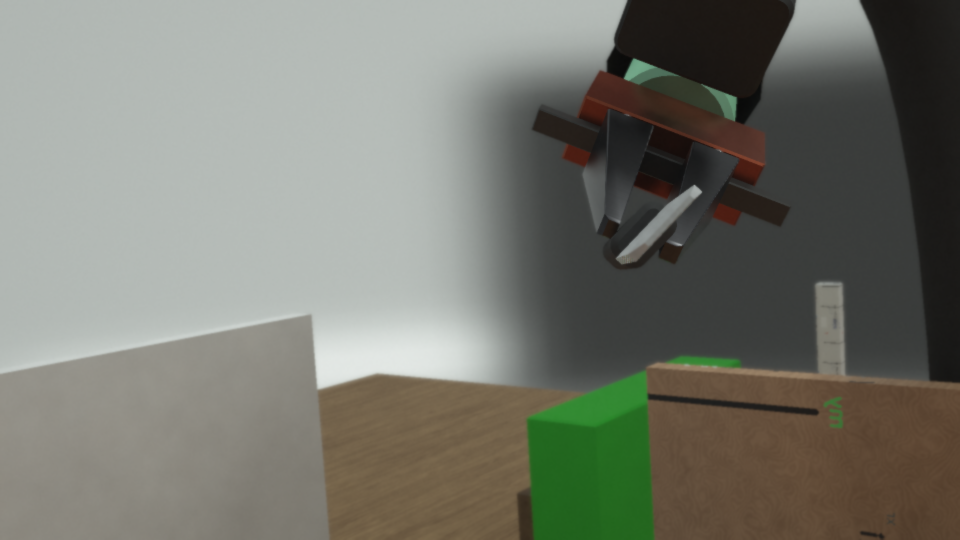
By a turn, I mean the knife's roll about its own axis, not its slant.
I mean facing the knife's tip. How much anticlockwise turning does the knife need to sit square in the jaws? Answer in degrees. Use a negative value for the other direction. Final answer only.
21
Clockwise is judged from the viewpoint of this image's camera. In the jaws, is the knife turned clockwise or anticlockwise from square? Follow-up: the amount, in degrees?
Clockwise, 21 degrees
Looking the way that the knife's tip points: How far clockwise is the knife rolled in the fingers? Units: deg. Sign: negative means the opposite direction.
-21
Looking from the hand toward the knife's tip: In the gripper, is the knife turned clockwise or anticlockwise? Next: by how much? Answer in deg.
Anticlockwise, 21 degrees
